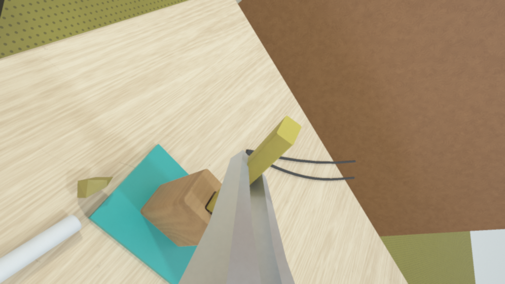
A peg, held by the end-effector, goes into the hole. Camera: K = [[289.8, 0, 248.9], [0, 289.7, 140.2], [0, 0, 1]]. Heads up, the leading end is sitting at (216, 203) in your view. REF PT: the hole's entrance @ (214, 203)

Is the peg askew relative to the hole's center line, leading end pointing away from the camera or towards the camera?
Away
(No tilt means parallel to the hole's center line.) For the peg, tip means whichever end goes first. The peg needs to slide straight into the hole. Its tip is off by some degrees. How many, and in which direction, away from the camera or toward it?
14 degrees, away from the camera.
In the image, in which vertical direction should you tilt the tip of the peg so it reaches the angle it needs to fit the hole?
Up
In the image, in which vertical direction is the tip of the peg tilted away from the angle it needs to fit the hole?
Down
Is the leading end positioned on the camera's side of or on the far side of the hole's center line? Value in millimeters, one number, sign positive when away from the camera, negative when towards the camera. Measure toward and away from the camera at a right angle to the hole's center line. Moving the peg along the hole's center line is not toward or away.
0.2
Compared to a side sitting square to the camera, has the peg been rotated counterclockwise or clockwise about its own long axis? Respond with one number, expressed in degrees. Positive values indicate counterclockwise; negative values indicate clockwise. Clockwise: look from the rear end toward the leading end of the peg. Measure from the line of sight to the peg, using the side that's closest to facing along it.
12
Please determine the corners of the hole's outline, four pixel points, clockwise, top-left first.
(215, 190), (224, 200), (214, 218), (203, 207)
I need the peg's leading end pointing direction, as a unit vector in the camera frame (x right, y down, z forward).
[-0.44, 0.52, 0.73]
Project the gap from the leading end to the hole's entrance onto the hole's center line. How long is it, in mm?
1.9 mm
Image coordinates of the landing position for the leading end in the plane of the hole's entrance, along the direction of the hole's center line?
(215, 204)
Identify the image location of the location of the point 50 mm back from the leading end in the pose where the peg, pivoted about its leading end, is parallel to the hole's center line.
(268, 193)
